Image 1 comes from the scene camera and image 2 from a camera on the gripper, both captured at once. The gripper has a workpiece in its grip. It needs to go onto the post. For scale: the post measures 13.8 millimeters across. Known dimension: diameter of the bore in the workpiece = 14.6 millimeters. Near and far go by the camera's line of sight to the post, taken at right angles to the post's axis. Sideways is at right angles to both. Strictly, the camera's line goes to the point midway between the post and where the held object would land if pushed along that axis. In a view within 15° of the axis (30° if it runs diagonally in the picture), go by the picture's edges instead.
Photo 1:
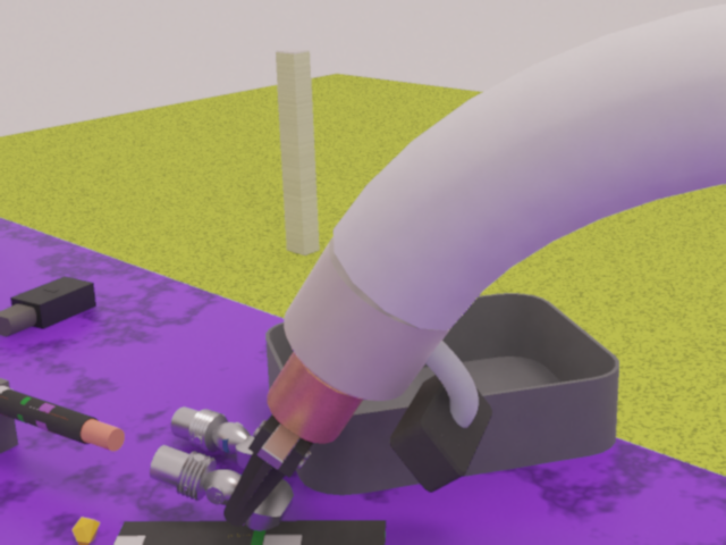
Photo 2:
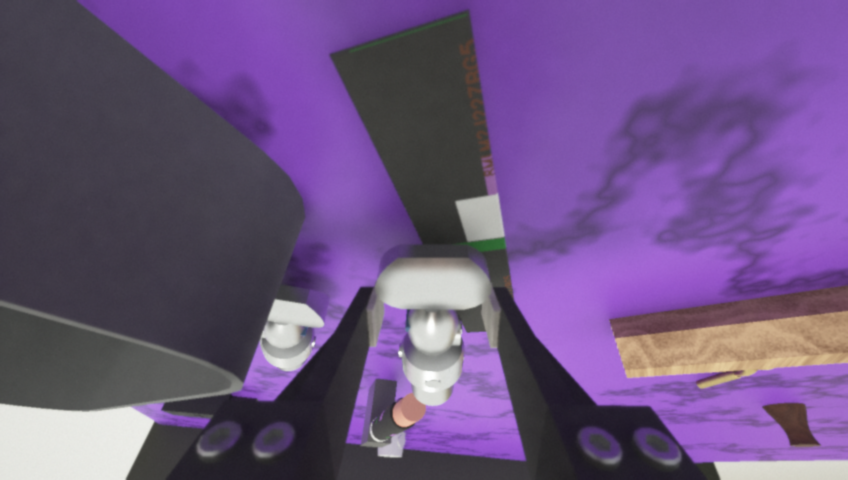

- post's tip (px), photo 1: (116, 439)
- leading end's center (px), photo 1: (157, 461)
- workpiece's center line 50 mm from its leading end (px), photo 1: (237, 491)
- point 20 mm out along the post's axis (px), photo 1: (140, 448)
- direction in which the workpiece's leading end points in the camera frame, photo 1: [-0.93, -0.30, 0.20]
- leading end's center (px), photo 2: (432, 383)
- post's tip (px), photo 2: (413, 406)
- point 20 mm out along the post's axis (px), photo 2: (423, 400)
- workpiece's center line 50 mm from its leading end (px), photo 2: (432, 313)
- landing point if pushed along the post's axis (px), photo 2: (414, 397)
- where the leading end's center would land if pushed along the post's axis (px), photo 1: (116, 447)
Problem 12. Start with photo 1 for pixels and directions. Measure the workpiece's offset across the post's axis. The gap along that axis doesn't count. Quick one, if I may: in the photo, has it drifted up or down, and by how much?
Down, 4 mm
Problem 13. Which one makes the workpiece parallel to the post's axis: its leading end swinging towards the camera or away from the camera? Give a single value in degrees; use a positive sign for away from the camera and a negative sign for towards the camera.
22
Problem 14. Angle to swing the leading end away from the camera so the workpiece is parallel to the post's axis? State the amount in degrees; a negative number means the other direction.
22
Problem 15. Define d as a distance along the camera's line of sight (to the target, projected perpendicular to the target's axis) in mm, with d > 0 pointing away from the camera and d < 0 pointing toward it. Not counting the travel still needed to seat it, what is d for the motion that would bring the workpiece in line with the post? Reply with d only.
-3
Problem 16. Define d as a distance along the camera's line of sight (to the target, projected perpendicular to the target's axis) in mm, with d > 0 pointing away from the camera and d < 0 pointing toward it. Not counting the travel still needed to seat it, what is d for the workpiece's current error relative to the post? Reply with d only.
3
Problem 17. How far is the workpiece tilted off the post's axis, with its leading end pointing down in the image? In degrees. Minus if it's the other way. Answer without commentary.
-1
